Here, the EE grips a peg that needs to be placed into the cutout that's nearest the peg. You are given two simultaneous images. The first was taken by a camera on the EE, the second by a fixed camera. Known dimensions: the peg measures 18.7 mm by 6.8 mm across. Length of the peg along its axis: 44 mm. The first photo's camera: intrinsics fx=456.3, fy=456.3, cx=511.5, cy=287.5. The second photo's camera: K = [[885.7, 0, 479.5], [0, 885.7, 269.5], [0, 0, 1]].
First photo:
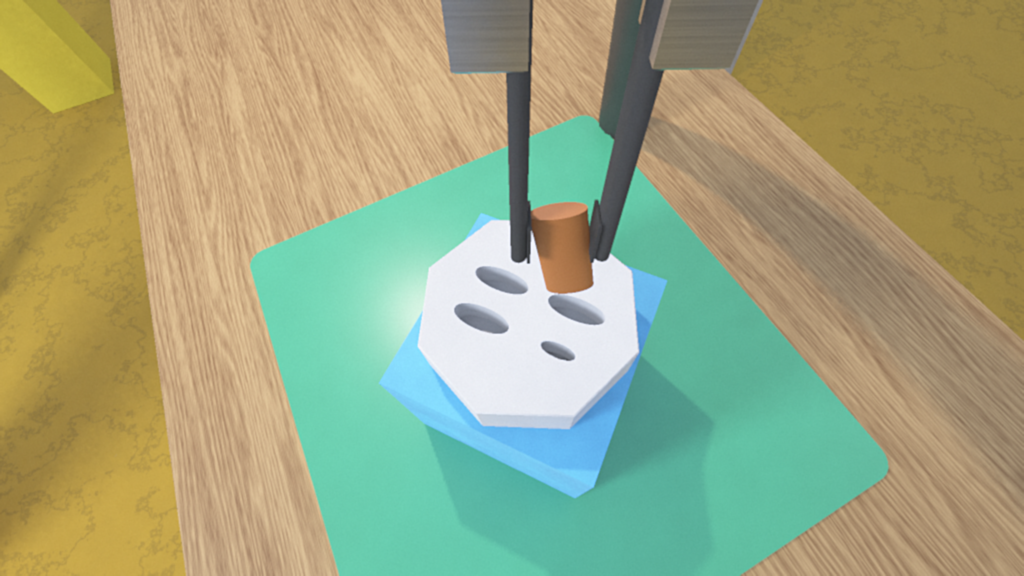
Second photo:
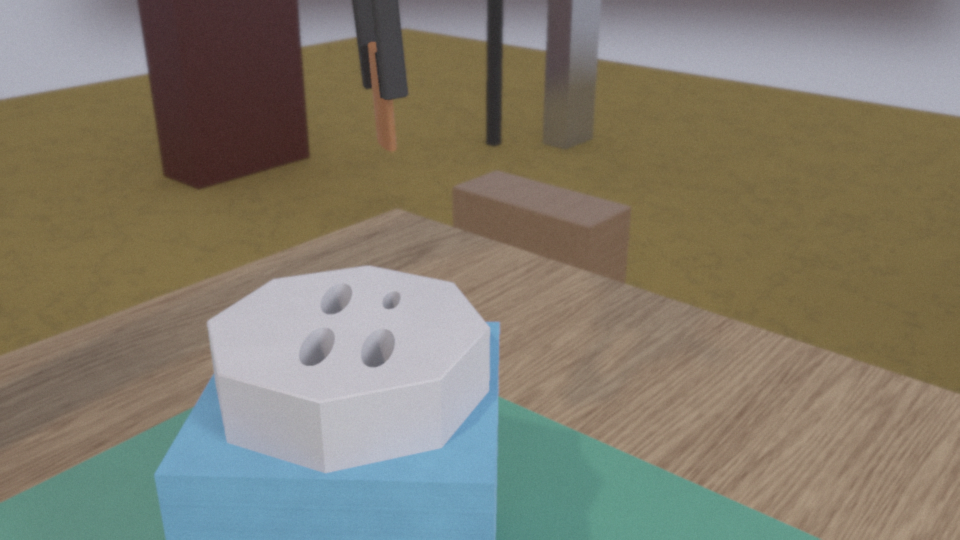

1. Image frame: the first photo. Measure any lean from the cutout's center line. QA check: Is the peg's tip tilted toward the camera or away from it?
The tip is tilted 3.7° toward the camera.
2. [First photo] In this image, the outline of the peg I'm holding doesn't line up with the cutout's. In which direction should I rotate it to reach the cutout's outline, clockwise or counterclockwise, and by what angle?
Clockwise, 25.9°.
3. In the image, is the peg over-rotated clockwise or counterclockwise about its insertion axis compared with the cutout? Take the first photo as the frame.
counterclockwise
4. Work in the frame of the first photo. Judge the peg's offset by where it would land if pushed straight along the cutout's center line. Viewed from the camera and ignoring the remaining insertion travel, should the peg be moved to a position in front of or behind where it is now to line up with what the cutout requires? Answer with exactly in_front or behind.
behind
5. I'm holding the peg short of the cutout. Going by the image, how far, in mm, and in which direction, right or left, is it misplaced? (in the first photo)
1.1 mm, right
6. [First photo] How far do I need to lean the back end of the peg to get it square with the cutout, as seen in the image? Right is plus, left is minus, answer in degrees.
9.3°
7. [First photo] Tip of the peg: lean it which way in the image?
Left
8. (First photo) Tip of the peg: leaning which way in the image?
Right
